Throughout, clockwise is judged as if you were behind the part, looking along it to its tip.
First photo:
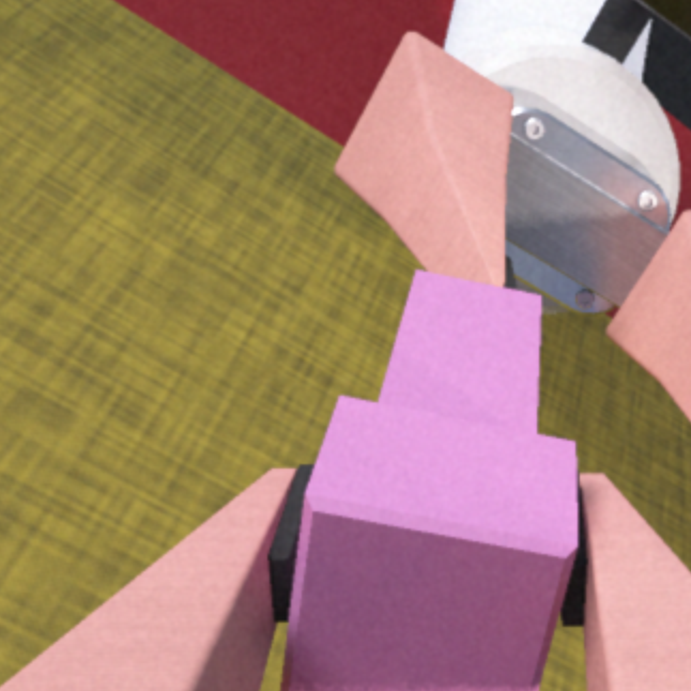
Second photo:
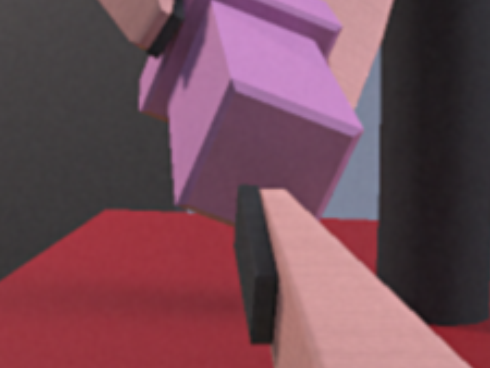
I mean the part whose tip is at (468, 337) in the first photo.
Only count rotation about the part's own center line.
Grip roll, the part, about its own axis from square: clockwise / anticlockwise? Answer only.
clockwise
